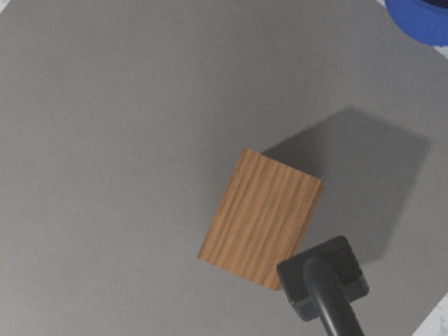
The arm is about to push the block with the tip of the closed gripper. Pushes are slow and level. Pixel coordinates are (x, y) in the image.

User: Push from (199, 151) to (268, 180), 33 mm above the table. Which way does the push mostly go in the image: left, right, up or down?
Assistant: right

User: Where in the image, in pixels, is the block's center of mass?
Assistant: (262, 221)

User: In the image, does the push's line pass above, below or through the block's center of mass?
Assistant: Above it

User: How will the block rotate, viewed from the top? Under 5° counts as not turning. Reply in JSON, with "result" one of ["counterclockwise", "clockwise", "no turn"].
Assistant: {"result": "clockwise"}
